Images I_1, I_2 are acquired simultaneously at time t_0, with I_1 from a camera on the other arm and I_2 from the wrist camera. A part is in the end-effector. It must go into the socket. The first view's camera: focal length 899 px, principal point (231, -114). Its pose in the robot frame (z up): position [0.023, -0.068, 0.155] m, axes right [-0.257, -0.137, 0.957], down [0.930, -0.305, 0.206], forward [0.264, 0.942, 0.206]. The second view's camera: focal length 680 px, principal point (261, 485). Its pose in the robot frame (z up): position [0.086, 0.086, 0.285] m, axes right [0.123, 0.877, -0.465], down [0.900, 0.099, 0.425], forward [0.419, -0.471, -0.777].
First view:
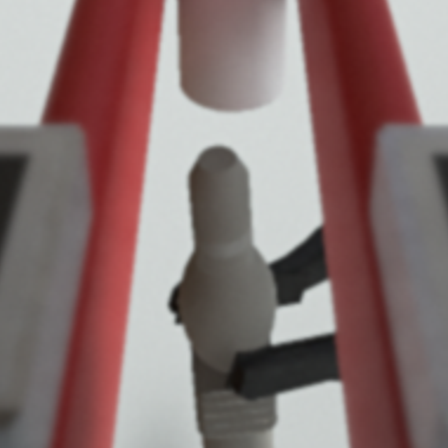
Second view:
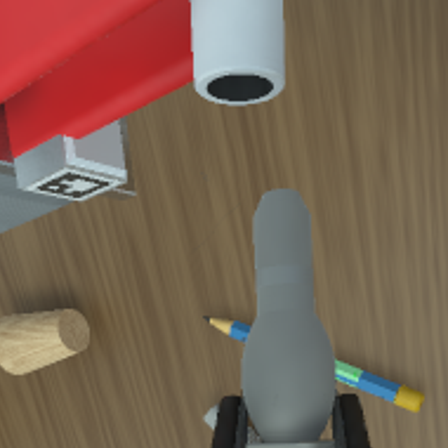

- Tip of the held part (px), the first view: (217, 158)
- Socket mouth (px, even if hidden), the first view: (232, 83)
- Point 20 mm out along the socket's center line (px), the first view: (233, 212)
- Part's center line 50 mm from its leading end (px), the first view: (235, 407)
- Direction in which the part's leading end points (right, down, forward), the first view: [-0.05, -0.91, -0.40]
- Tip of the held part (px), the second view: (280, 194)
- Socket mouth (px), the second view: (239, 88)
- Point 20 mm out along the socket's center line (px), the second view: (245, 230)
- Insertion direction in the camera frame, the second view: [-0.03, -0.99, -0.17]
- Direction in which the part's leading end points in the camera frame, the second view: [-0.05, -0.99, -0.10]
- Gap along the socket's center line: 15 mm
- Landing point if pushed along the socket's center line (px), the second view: (277, 83)
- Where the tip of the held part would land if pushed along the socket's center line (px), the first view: (215, 60)

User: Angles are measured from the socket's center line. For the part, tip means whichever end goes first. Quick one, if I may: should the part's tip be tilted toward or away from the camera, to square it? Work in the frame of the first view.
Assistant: Away

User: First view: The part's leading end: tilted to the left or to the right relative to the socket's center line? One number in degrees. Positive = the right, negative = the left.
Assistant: -3

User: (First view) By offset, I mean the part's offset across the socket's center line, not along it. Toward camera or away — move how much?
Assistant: 5 mm toward the camera.

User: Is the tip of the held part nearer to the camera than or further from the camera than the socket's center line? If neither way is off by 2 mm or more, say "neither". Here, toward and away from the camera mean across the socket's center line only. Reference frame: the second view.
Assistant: neither

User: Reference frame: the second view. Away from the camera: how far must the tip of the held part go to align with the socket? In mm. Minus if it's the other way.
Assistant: 1
